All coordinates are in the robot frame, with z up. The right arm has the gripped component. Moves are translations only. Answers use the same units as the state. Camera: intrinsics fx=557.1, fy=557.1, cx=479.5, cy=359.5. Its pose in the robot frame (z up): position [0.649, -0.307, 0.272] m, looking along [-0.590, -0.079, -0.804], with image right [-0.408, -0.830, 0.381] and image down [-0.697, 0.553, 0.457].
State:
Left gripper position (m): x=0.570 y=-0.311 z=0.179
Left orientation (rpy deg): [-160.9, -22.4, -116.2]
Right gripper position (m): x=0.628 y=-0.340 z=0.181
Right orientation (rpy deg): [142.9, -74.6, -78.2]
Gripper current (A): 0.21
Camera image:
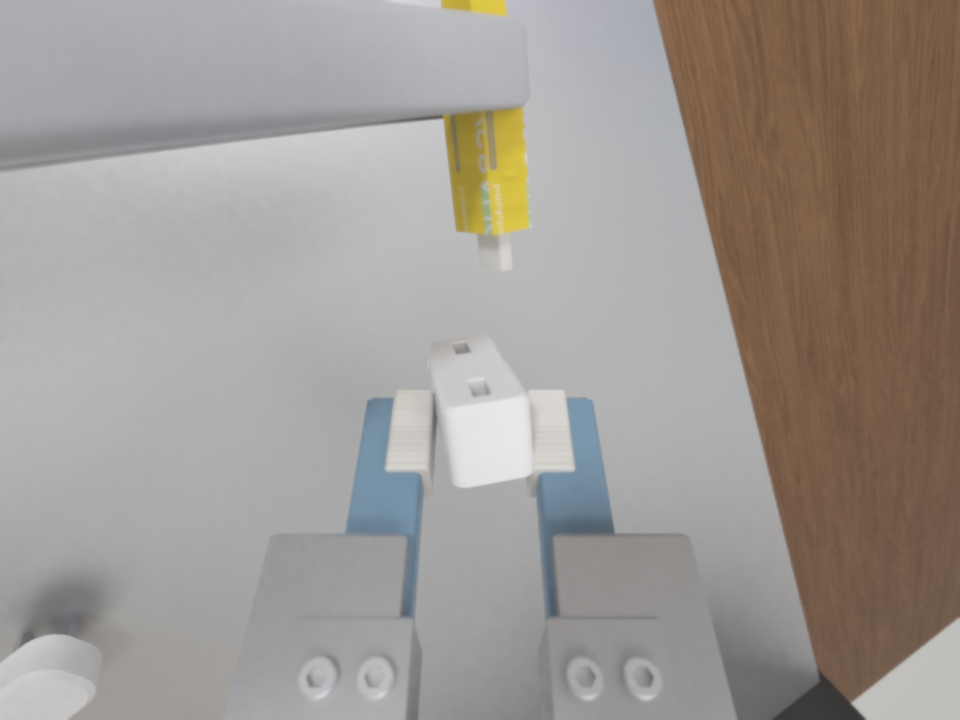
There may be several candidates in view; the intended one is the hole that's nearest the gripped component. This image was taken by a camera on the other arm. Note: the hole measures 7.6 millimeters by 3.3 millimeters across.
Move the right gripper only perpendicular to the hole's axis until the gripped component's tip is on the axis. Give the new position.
x=0.630 y=-0.335 z=0.180
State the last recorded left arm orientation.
[-160.9, -22.4, -116.2]
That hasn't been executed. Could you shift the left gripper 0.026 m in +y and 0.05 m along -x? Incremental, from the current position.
x=-0.050 y=0.026 z=0.000
